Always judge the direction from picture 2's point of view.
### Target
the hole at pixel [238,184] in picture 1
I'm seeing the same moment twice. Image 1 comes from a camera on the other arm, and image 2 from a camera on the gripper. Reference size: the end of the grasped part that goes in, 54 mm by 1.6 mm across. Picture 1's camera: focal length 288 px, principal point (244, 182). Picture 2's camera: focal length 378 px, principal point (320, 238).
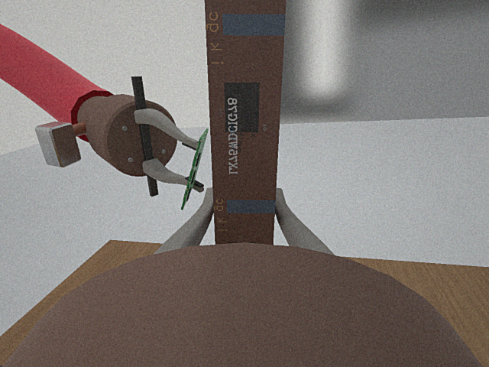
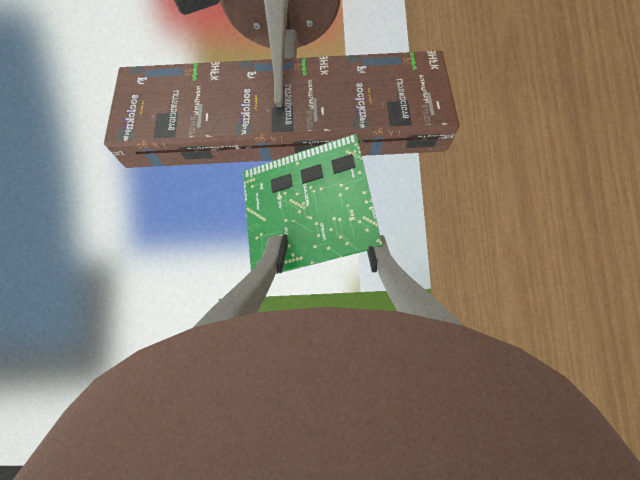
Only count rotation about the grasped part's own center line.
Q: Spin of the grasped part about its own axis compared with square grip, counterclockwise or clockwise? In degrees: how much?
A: counterclockwise, 17°
